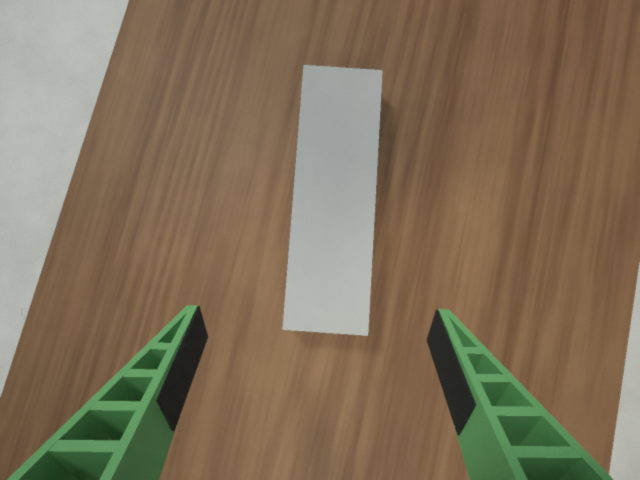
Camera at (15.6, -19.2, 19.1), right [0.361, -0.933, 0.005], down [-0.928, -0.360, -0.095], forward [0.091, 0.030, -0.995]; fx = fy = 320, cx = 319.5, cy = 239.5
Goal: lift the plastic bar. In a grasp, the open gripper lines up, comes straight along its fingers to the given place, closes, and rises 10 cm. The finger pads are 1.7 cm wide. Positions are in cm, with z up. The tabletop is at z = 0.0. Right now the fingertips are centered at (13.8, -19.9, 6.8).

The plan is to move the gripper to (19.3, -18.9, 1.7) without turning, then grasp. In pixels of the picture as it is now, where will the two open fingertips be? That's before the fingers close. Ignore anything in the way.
(260, 205) and (414, 208)

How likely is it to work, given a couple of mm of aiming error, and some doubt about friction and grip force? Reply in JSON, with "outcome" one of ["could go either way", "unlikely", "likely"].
{"outcome": "likely"}

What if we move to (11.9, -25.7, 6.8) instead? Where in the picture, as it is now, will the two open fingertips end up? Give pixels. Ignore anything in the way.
(331, 428) and (563, 431)

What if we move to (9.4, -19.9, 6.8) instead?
(156, 437) and (390, 440)

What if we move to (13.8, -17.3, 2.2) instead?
(191, 289) and (354, 292)

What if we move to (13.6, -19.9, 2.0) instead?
(235, 310) and (397, 312)
